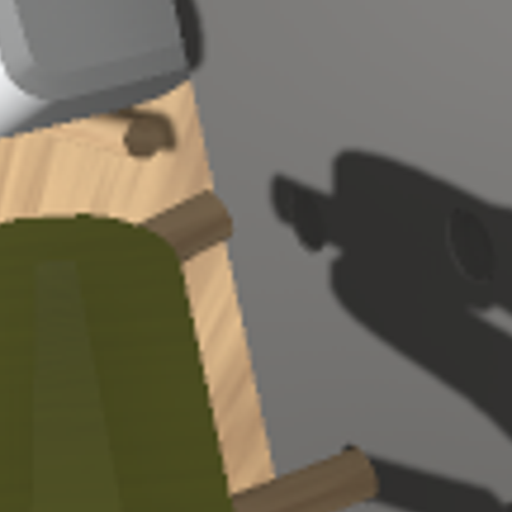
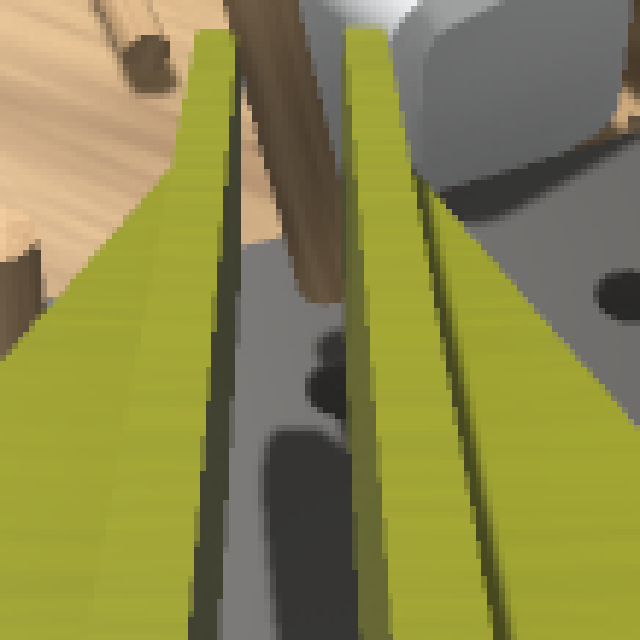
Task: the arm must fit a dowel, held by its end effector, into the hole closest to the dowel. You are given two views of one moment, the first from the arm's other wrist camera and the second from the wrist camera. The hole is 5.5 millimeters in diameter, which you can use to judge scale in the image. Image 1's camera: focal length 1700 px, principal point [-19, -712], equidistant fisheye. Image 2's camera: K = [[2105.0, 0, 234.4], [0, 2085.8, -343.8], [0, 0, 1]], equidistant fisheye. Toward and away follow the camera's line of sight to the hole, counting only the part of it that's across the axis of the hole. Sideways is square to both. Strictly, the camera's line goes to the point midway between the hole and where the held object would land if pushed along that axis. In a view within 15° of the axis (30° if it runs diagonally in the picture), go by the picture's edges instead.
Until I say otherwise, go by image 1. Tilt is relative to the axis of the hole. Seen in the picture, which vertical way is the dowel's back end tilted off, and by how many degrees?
Down, 10°
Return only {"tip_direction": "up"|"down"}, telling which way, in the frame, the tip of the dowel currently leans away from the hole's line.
{"tip_direction": "up"}
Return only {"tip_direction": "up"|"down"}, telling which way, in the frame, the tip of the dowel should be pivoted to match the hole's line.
{"tip_direction": "down"}
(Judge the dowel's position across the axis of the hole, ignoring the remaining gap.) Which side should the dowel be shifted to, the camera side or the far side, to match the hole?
The camera side, 6.4 mm.
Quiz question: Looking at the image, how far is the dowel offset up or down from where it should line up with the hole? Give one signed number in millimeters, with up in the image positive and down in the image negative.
+3.1 mm
